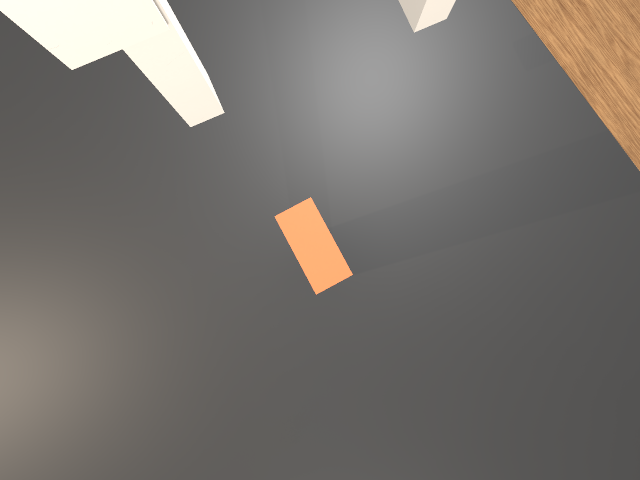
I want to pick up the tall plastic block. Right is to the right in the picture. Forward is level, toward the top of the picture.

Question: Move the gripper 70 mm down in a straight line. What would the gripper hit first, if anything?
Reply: Nothing
